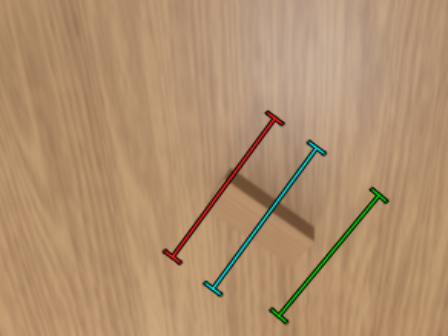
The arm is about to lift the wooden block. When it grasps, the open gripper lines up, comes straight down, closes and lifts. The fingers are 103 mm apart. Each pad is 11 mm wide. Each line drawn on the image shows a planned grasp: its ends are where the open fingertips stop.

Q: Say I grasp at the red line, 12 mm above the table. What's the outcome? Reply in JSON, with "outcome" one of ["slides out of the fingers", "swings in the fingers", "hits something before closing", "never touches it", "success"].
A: {"outcome": "success"}
